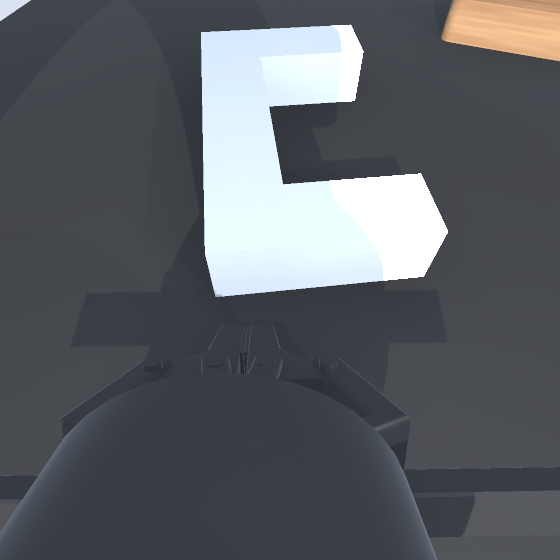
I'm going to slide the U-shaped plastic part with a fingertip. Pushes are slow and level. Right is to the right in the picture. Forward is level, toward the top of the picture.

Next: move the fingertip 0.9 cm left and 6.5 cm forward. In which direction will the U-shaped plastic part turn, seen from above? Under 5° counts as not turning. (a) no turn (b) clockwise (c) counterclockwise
b

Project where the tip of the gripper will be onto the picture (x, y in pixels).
[232, 200]

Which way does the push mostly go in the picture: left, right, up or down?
up
